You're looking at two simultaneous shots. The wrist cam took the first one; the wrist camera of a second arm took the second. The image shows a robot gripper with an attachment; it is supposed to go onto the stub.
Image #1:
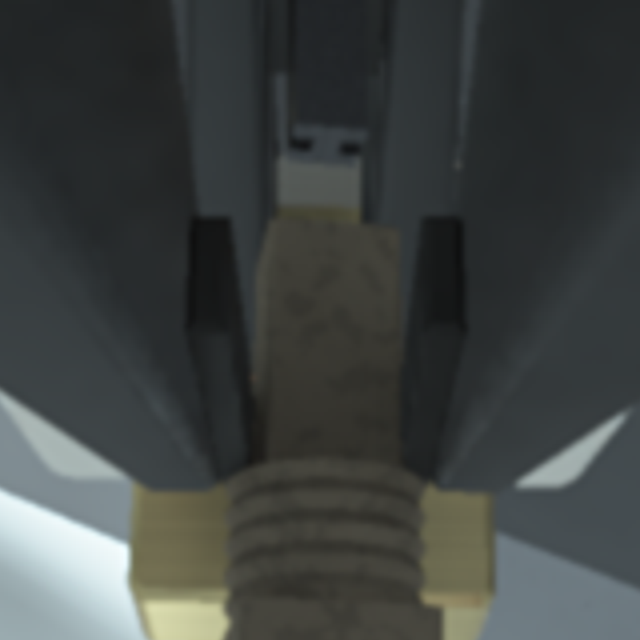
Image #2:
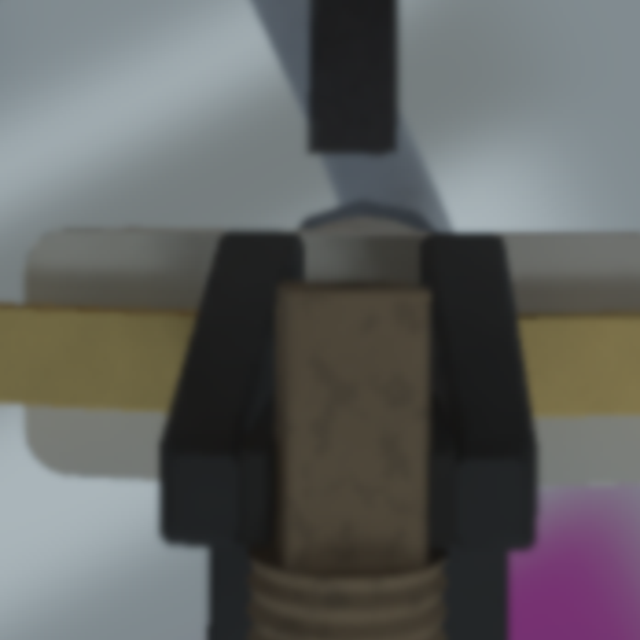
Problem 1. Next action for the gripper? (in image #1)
It's lined up and straight, so push it straight on.

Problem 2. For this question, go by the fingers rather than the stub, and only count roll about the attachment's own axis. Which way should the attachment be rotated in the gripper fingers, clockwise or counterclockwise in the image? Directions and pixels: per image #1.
Counterclockwise

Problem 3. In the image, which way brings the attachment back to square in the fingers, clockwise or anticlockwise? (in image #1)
anticlockwise
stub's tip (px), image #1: (326, 146)
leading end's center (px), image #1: (325, 249)
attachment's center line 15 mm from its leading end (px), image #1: (325, 426)
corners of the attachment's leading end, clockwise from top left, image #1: (270, 214), (401, 225), (375, 281), (255, 272)
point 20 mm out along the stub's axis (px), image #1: (325, 370)
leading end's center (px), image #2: (350, 284)
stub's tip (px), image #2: (351, 152)
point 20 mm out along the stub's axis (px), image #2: (348, 425)
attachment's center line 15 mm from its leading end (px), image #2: (348, 486)
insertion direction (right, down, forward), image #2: [0.01, -0.99, 0.13]
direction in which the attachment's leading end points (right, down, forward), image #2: [0.01, -0.99, 0.13]
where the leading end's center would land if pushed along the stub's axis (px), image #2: (351, 152)
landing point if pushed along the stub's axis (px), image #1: (325, 147)
